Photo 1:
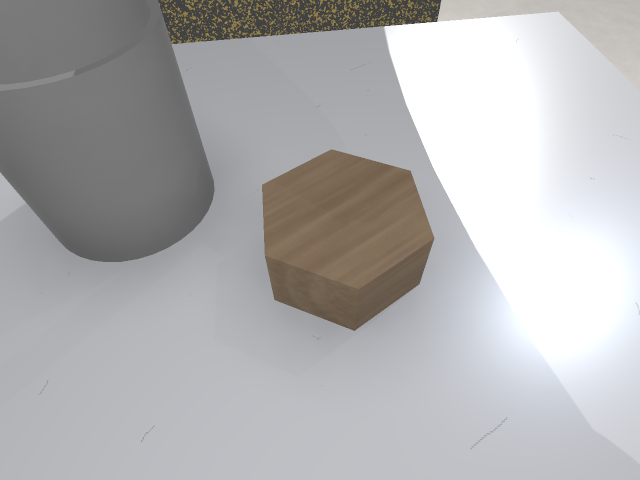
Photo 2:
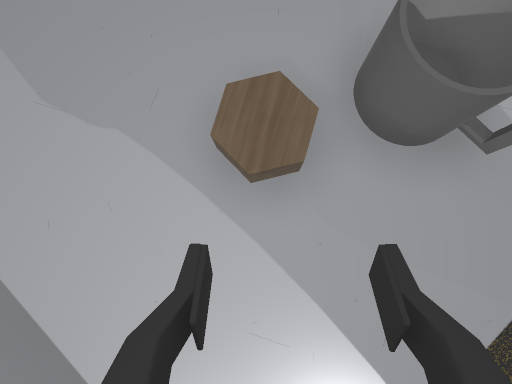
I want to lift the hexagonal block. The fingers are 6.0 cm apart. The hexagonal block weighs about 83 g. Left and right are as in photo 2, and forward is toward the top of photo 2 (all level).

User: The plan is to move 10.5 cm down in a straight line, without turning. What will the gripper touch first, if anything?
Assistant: Nothing
